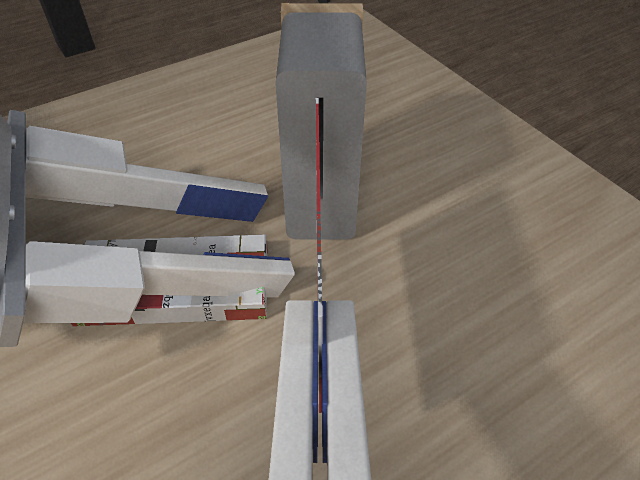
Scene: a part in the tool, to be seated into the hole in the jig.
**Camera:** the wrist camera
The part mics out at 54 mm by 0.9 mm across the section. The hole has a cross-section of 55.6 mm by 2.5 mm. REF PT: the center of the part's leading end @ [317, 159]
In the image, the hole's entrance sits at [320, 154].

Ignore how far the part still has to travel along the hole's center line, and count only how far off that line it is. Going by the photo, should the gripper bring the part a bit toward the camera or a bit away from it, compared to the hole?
A bit away from the camera, 15 mm.

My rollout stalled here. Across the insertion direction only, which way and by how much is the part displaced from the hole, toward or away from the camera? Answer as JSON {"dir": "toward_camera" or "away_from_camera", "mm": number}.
{"dir": "toward_camera", "mm": 15}

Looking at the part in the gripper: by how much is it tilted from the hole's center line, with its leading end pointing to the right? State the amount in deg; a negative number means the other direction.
-1

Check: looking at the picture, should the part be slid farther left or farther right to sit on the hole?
Farther right

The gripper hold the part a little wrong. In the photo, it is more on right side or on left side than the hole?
Left side

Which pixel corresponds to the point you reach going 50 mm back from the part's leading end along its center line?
[318, 265]

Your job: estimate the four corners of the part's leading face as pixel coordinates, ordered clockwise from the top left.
[315, 101], [318, 101], [318, 207], [316, 207]

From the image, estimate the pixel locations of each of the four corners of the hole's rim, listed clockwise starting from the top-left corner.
[316, 97], [323, 97], [322, 201], [317, 201]

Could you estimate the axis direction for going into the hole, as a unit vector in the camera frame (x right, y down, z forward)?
[0.01, -0.76, 0.65]

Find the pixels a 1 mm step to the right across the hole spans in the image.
2.4

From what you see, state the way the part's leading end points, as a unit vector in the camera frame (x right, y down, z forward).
[-0.01, -0.76, 0.65]

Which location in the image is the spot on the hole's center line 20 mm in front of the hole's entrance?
[319, 187]

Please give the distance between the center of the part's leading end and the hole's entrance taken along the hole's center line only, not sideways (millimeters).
21 mm

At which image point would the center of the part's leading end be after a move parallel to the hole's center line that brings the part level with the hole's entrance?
[318, 124]

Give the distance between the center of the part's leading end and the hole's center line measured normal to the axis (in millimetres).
15 mm
